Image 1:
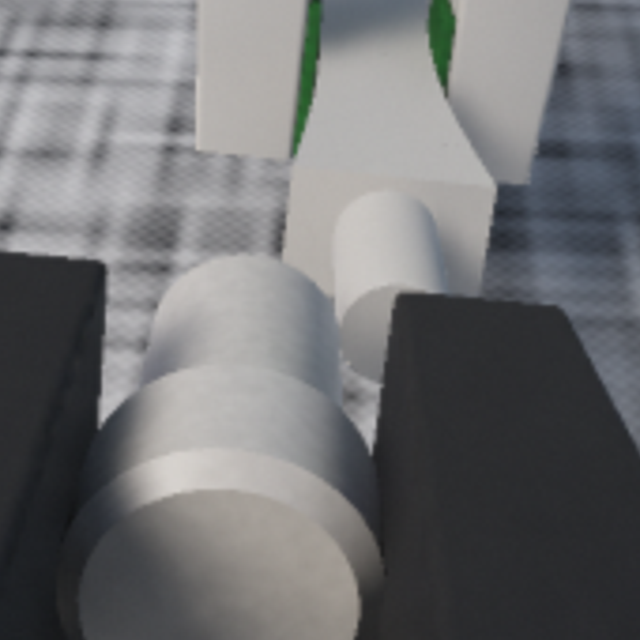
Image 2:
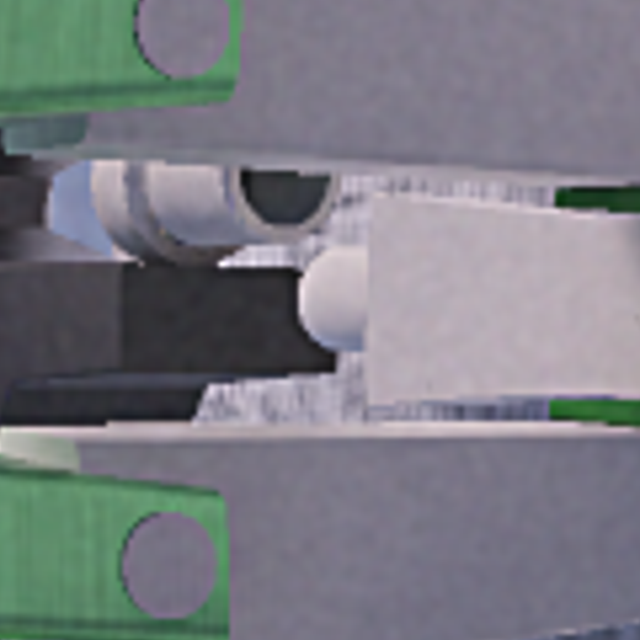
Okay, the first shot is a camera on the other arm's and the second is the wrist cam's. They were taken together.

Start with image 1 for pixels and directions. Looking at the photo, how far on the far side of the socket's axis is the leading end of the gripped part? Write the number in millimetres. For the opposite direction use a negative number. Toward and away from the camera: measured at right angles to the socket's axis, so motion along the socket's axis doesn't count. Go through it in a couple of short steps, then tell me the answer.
Image 1: tip at (395, 335), socket at (246, 338)
Image 2: tip at (340, 298), socket at (285, 174)
Let g be the gap along the axis, d the offset away from image 1's camera, and s the offset to the right in image 1
s ≈ 8.5 mm
In image 1 it looks 1.0 mm out along the axis: 0.44 g - 0.89 d + 0.11 s = 1.0
In image 2 it looks 3.5 mm out along the axis: 0.44 g + 0.87 d - 0.2 s = 3.5
Solving: g = 6.0 mm, d = 2.9 mm
Final answer: 2.9
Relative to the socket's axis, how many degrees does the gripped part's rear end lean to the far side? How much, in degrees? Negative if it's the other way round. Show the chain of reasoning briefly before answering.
Tip at (395, 335)
50 mm back along its center line: (369, 73)
If it were straight, that would be at (368, 92)
The difference has a component of 19.0 px to the near side
At about 10.66 px/mm, that's 19.0 / 10.66 = 1.8 mm
Its rear end leans asin(1.8 / 50) = 2° that way, so its tip points to the far side
Final answer: -2
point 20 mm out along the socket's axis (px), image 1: (259, 205)
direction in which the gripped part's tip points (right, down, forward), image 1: [0.01, 0.41, -0.91]
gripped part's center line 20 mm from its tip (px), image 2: (471, 302)
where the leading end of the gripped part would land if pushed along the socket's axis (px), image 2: (303, 297)
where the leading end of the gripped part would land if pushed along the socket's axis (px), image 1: (401, 384)
